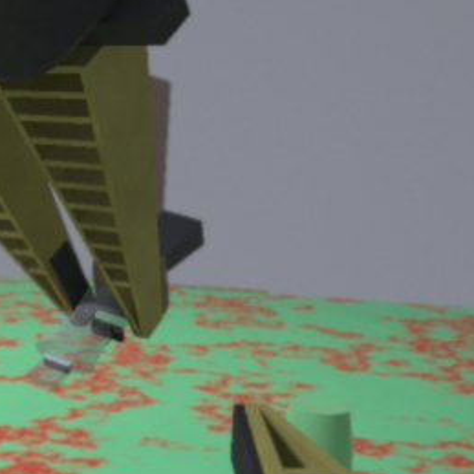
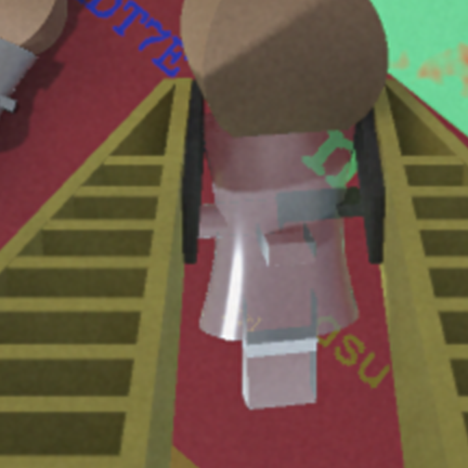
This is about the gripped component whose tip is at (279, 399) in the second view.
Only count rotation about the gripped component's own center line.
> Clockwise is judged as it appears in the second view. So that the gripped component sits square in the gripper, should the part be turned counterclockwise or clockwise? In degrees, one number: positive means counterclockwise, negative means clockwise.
-11
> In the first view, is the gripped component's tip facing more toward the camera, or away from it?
toward
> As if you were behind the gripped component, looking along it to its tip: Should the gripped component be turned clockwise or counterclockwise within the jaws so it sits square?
clockwise
